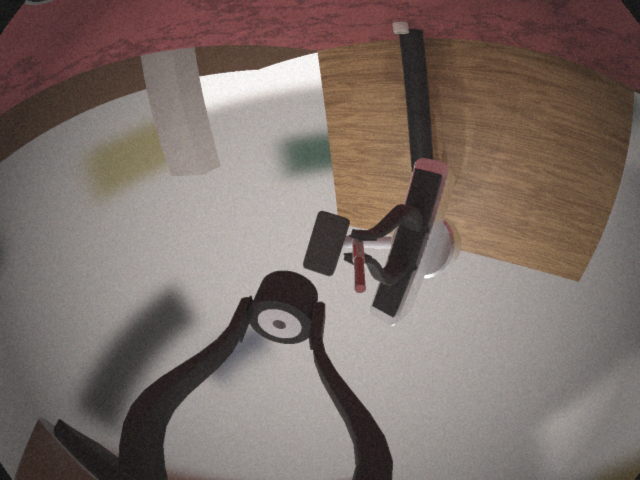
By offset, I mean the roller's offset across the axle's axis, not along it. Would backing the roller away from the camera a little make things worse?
Yes
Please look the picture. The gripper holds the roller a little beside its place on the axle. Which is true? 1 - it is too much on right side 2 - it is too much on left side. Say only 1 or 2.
2
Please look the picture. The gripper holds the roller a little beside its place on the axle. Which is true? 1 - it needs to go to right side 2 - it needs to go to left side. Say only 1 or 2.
1
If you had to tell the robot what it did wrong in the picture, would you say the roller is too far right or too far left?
I'd say it's too far left.
